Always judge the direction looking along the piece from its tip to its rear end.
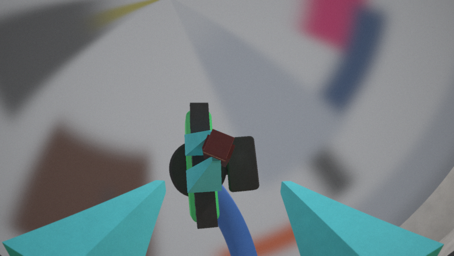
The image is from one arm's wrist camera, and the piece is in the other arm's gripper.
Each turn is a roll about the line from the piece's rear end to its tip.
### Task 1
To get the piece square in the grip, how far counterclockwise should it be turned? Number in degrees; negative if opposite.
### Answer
+27
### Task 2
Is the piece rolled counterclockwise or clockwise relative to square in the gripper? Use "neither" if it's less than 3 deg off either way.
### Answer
Clockwise
